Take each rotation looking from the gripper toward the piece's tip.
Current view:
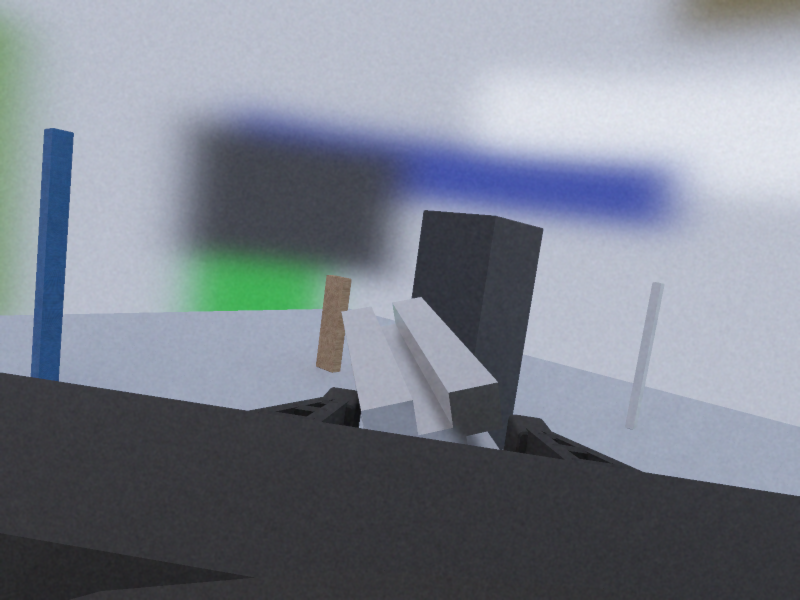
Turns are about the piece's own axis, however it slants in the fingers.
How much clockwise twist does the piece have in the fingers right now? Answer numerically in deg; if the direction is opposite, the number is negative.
-16
